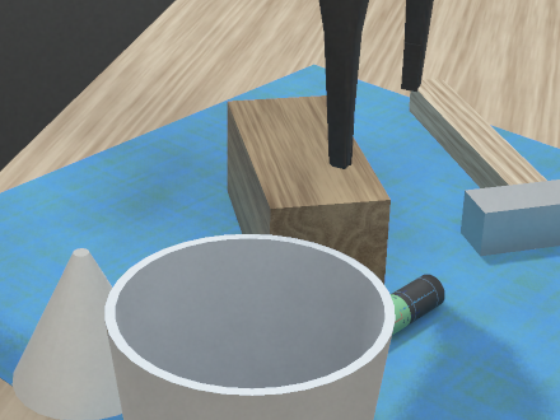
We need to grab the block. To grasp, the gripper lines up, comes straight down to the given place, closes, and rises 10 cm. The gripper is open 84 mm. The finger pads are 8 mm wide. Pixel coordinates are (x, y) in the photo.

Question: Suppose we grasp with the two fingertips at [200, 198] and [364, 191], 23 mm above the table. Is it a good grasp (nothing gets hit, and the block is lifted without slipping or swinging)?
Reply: Yes.
